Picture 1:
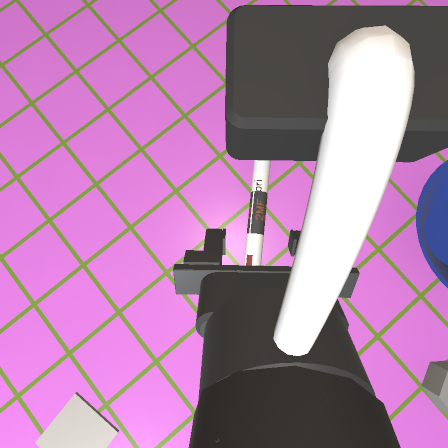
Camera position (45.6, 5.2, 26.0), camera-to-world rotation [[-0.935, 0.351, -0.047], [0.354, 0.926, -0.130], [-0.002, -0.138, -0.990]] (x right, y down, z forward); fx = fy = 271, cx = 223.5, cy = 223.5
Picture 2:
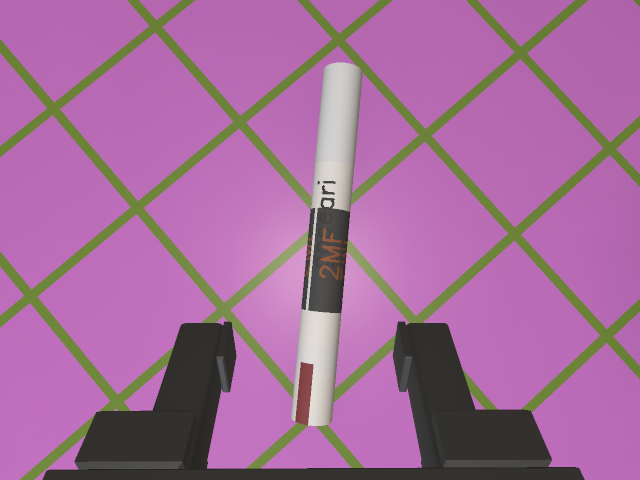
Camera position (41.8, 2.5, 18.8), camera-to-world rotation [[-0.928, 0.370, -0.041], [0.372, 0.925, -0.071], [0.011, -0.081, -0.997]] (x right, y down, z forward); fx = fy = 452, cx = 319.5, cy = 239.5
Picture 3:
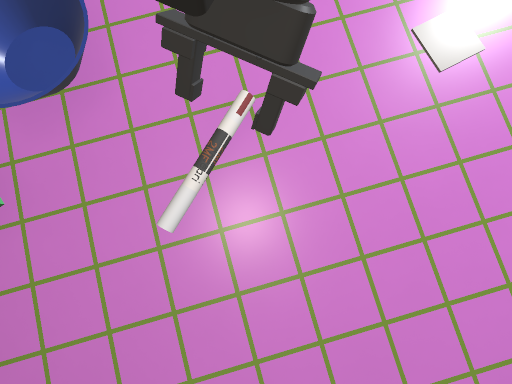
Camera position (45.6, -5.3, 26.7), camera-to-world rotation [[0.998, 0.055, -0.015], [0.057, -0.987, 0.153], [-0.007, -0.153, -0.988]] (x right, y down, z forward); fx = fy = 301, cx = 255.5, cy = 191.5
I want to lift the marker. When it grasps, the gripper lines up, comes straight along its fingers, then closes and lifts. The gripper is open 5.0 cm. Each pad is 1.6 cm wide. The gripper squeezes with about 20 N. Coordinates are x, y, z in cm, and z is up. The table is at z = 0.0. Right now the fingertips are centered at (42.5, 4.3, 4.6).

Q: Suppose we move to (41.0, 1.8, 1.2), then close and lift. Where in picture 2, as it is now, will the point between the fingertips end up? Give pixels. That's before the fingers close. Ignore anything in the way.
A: (326, 253)

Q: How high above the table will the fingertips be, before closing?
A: 1.2 cm

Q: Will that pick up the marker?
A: Yes.
